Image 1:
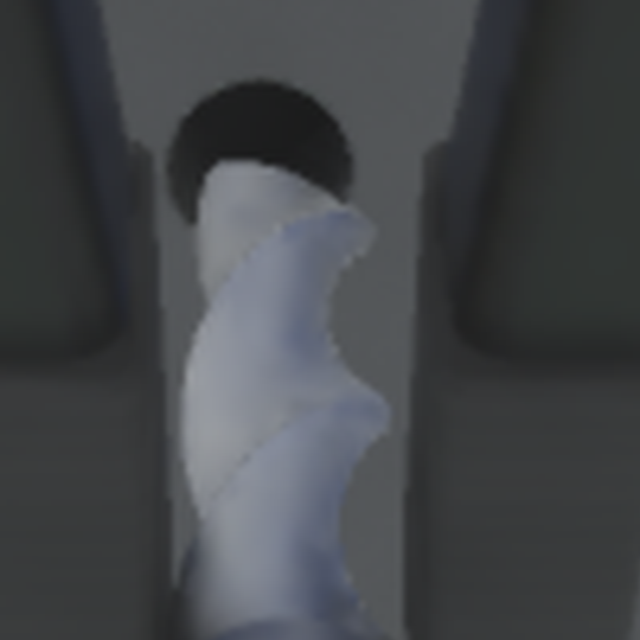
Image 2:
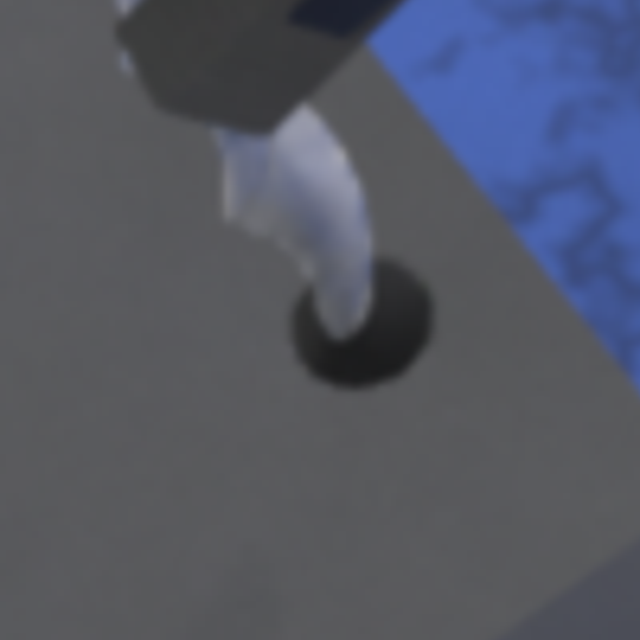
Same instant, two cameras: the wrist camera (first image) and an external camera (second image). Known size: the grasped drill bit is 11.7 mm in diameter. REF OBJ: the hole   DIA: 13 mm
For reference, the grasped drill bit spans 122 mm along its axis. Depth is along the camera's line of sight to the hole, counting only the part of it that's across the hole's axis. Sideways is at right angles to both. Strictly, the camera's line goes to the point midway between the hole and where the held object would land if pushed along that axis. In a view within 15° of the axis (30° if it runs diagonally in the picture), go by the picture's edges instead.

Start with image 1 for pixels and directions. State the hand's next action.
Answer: Swing the grasped drill bit's tail end 3.4° nearer to the camera, pivoting on its leading end. Shift the grasped drill bit 2 mm to the left. Then push it straight in.
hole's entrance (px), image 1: (259, 172)
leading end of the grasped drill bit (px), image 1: (285, 212)
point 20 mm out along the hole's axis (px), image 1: (257, 254)
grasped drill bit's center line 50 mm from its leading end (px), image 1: (288, 547)
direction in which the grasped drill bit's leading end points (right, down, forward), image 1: [0.00, -0.45, 0.89]
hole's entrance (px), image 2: (360, 321)
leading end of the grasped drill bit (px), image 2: (344, 278)
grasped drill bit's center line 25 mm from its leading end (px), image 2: (264, 155)
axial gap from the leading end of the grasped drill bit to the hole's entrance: 11 mm
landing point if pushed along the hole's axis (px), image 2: (371, 334)
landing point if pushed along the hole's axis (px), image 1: (284, 168)
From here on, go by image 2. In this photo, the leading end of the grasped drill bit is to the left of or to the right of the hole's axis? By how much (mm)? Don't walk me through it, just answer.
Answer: 0 mm
